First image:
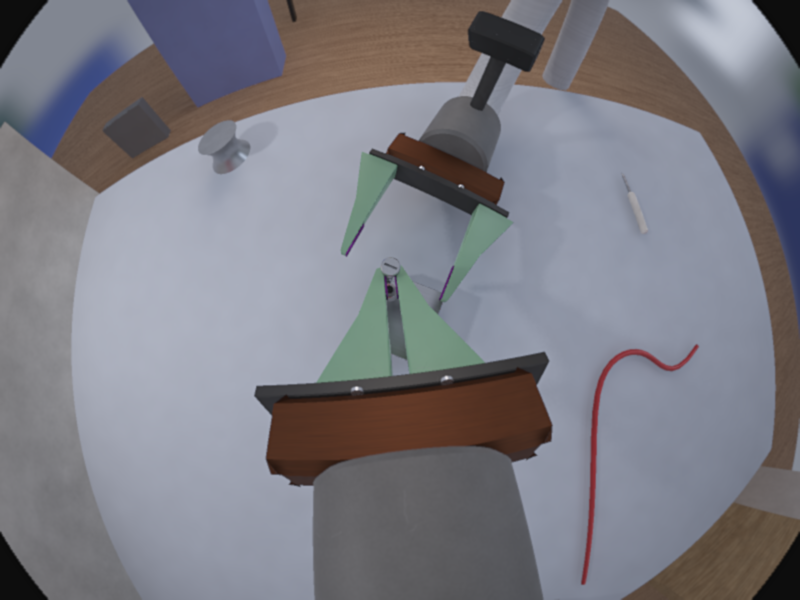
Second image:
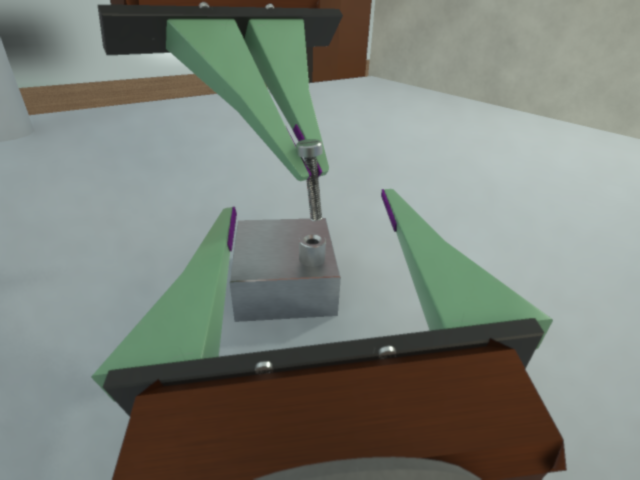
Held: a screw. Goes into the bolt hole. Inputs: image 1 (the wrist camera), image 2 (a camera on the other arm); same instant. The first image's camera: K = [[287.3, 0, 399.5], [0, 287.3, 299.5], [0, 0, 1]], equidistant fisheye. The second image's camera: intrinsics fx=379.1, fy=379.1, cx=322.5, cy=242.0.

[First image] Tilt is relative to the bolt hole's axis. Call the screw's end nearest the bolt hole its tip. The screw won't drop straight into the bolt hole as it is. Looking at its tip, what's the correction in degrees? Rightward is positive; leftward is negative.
+4°
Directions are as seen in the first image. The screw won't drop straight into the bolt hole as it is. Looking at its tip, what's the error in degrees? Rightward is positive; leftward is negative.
-4°
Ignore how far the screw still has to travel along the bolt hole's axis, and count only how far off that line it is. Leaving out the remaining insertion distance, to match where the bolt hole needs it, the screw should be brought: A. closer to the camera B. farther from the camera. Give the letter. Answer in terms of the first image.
A
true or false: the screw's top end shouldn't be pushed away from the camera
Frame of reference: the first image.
false
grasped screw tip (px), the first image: (388, 279)
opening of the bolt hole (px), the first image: (389, 288)
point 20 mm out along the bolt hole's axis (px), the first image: (387, 281)
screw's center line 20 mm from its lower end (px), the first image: (389, 273)
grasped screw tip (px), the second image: (316, 218)
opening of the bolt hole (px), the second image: (312, 239)
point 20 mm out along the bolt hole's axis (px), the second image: (313, 204)
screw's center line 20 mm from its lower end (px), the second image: (312, 180)
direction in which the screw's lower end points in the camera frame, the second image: [0.08, 0.85, 0.53]
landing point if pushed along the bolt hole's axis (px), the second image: (315, 242)
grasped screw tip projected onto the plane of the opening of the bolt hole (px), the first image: (388, 285)
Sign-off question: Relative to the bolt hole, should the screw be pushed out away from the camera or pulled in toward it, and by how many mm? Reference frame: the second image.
Out away from the camera, 2.5 mm
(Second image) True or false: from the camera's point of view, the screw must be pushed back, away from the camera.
True
